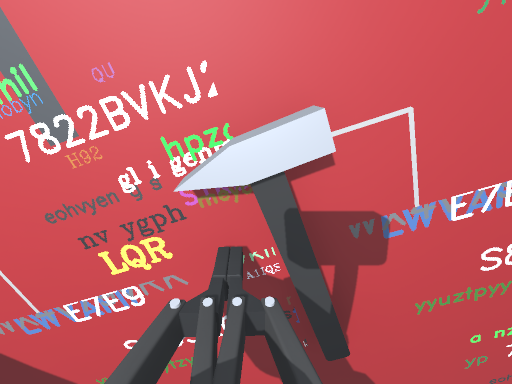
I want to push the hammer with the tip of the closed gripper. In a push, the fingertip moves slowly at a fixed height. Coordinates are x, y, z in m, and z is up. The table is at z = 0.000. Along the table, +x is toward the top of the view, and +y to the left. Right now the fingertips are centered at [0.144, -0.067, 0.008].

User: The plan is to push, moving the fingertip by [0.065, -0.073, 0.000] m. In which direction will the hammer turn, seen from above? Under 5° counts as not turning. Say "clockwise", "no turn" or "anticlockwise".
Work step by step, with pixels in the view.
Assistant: The push goes from [231, 258] to [359, 160].
In the view, it goes mostly right.
The center of mass is at [269, 169].
The push's line passes below the center of mass.
Pushing right, below the center of mass, turns it counterclockwise.
Answer: anticlockwise

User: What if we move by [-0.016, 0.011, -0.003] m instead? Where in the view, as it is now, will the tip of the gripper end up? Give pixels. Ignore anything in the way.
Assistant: [215, 274]

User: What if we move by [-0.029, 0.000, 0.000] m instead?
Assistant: [232, 291]

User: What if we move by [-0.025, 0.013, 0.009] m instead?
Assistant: [211, 297]

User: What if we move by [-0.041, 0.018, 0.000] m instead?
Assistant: [207, 304]
